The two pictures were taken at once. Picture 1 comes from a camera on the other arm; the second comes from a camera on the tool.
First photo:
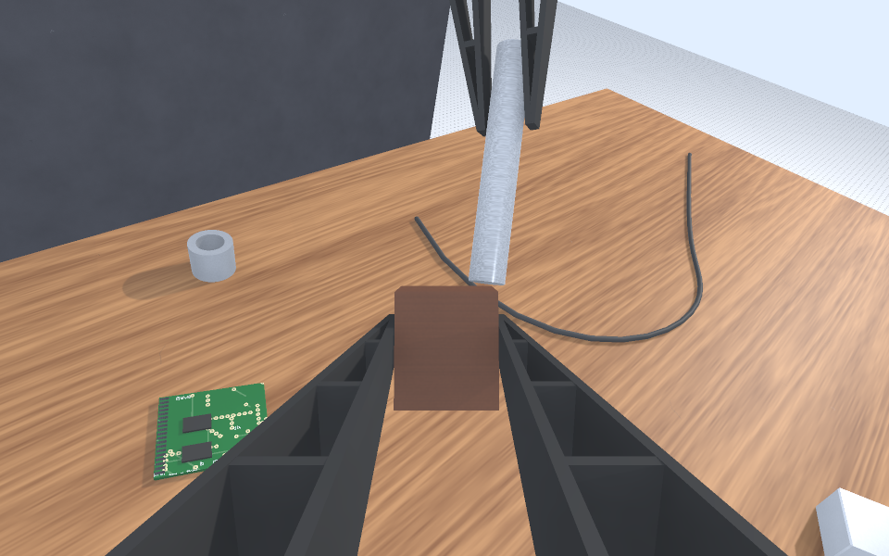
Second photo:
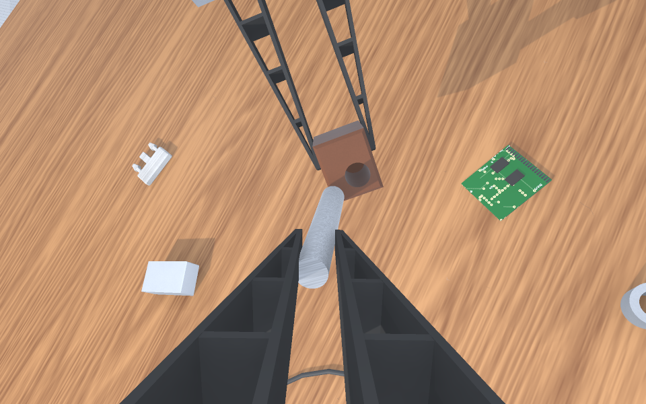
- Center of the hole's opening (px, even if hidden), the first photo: (436, 291)

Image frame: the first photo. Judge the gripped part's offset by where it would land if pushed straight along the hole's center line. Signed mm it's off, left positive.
-16.9 mm
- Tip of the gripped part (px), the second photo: (333, 196)
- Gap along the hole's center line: 3.4 mm
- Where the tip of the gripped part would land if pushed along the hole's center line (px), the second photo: (332, 194)

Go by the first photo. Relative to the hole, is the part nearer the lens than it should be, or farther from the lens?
Farther

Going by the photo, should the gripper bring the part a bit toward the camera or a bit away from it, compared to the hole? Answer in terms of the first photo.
A bit toward the camera, 6.6 mm.
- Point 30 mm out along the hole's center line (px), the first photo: (436, 202)
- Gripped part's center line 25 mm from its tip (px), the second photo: (328, 213)
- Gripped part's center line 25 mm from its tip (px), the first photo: (495, 211)
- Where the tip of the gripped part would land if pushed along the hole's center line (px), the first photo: (486, 292)
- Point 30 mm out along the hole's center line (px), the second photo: (363, 190)
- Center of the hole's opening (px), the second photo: (357, 175)
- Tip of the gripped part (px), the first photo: (486, 282)
